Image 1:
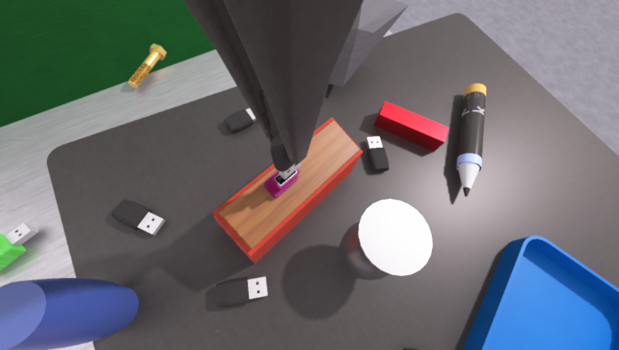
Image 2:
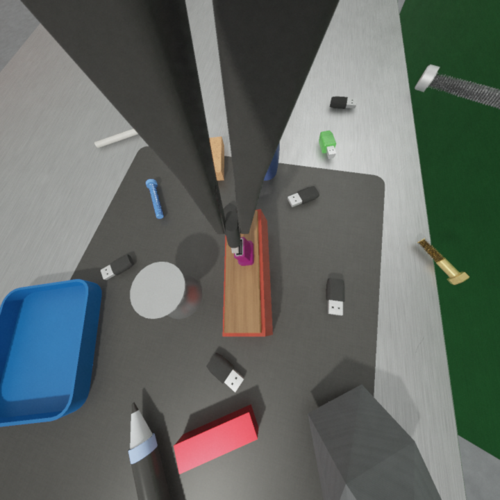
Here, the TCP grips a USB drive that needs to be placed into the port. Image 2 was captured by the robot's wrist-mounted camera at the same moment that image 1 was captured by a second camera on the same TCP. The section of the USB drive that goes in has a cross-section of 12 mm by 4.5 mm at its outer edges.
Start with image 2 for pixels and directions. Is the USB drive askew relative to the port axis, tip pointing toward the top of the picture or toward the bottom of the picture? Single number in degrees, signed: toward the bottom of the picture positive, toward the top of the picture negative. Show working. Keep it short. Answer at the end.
Tip at (235, 245)
30 mm back along its center line: (231, 222)
If it were straight, that would be at (216, 228)
The difference has a component of 4.4 px toward the top of the picture
At about 1.55 px/mm, that's 4.4 / 1.55 = 2.8 mm
Its back end leans asin(2.8 / 30) = 5° that way, so its tip points toward the bottom of the picture
So: +5
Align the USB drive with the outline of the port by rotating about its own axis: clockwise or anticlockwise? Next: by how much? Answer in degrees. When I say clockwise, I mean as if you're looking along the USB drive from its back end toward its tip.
0°
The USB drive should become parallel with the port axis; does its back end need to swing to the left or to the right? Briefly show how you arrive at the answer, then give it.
Tip at (235, 245)
30 mm back along its center line: (231, 222)
If it were straight, that would be at (216, 228)
The difference has a component of 14.7 px to the right
At about 1.58 px/mm, that's 14.7 / 1.58 = 9.3 mm
Its back end leans asin(9.3 / 30) = 18° that way, so its tip points to the left
So: Left
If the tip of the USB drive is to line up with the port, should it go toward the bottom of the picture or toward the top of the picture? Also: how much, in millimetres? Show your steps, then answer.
Tip at (235, 245), port at (239, 247)
Gap along the axis ≈ 7.2 mm
Pushed straight in, it lands at (239, 248)
Its miss has a component of 1.7 px toward the bottom of the picture
Scale that way ≈ 1.26 px/mm
Offset = 1.7 / 1.26 = 1.3 mm
So: 1.3 mm up
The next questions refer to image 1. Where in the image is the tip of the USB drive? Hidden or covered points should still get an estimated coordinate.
(290, 170)
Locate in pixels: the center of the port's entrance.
(285, 175)
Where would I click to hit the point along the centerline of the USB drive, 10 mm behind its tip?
(288, 161)
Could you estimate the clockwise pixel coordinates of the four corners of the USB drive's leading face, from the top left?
(279, 174), (295, 160), (300, 165), (284, 179)
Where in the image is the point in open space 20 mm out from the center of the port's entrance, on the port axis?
(293, 164)
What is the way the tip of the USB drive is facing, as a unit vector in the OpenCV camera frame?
[0.01, 0.42, 0.91]
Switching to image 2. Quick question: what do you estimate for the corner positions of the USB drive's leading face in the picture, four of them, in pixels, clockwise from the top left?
(232, 238), (238, 238), (238, 253), (232, 253)
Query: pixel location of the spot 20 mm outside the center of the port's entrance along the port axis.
(228, 237)
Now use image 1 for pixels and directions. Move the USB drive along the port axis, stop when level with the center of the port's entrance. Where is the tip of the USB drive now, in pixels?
(287, 173)
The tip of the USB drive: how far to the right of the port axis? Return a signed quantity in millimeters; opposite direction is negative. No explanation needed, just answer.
+0.9
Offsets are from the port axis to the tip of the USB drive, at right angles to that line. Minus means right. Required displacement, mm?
0.9 mm
